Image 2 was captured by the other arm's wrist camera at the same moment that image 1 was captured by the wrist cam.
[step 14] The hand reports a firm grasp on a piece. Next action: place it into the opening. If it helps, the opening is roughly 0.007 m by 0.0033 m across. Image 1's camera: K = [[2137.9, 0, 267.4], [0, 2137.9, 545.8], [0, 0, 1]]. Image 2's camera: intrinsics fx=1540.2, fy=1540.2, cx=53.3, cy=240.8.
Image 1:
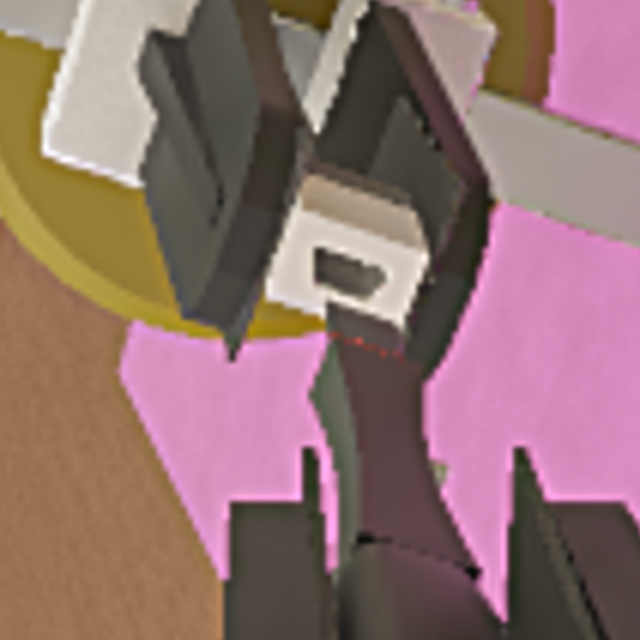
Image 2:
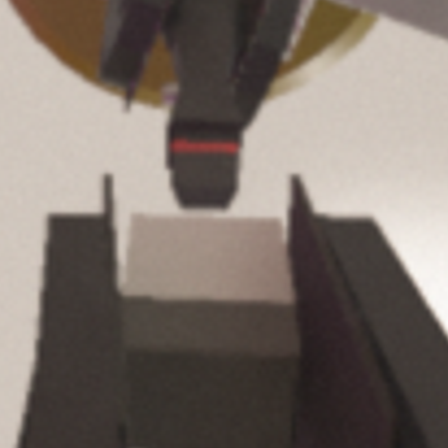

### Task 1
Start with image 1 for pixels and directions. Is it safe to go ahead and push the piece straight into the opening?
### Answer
Yes. It's lined up and straight, so guide it straight in.
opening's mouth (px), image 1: x=347, y=276
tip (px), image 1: x=356, y=324
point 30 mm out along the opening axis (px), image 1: x=367, y=383
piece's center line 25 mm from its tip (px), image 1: x=375, y=426
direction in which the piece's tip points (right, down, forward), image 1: [-0.01, -0.38, 0.93]
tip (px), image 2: x=204, y=198
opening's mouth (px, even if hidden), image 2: x=204, y=264
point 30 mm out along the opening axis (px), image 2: x=203, y=145
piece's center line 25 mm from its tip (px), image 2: x=203, y=115
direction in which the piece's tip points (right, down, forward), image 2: [-0.09, 0.37, -0.92]
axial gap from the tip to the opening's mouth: 15 mm
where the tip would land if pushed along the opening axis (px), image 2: x=205, y=263
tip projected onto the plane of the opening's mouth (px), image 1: x=347, y=275
